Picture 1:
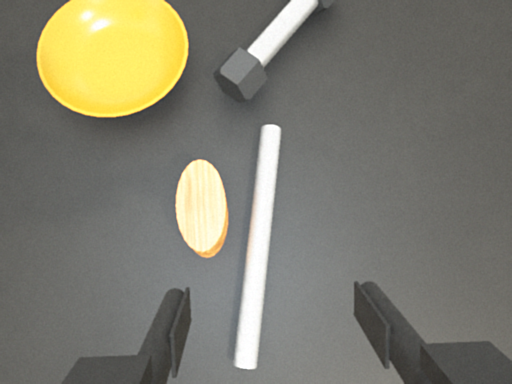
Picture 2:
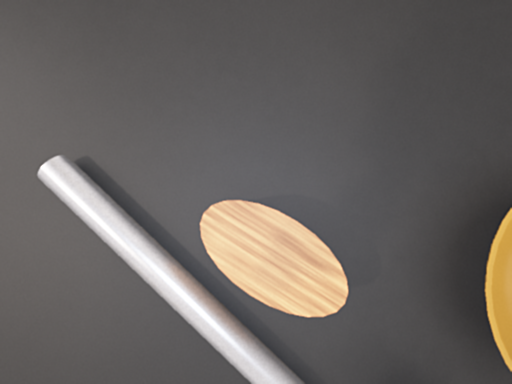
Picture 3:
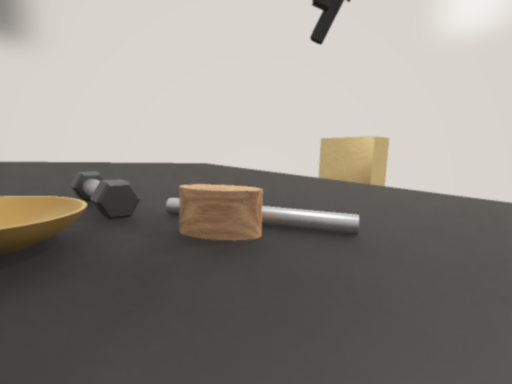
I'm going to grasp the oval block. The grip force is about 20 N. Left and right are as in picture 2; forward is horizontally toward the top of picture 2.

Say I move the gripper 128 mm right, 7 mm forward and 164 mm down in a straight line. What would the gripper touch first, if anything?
The oval block
